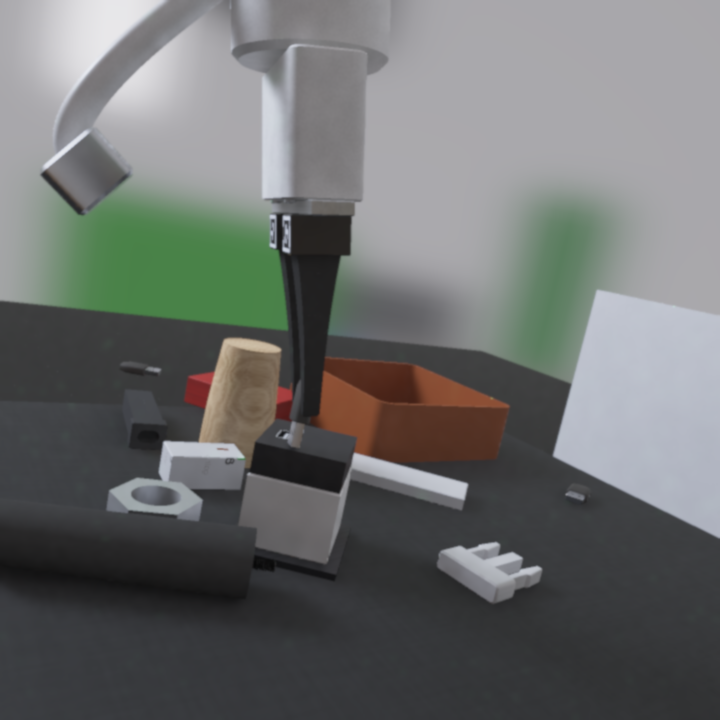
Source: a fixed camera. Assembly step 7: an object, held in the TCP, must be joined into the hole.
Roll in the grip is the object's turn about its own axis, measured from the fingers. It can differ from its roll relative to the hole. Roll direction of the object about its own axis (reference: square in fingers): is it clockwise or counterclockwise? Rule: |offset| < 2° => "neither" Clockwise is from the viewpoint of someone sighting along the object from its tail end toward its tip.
clockwise
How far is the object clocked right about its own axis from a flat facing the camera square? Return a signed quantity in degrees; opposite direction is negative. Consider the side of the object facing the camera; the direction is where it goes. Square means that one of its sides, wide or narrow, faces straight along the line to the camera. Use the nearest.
+10
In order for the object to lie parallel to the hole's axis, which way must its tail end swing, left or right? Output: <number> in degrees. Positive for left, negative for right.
+2
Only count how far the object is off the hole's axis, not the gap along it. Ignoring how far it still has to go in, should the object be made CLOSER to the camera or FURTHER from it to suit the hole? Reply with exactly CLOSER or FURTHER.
FURTHER
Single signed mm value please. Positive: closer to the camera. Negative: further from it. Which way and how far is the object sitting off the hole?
19.2
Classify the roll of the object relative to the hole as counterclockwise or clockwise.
counterclockwise
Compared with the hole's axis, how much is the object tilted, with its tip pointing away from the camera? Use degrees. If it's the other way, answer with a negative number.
-11
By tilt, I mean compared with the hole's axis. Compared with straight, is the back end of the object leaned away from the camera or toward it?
Away from the camera
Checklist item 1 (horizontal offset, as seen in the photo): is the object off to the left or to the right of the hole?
Right
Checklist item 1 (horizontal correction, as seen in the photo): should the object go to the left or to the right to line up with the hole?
Left
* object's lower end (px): [293, 445]
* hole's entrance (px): [284, 434]
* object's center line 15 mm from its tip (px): [300, 415]
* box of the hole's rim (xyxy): [276, 430, 291, 438]
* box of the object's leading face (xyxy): [287, 442, 299, 448]
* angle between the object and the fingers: 17°
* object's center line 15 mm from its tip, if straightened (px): [298, 416]
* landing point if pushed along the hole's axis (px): [292, 448]
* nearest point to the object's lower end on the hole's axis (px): [284, 432]
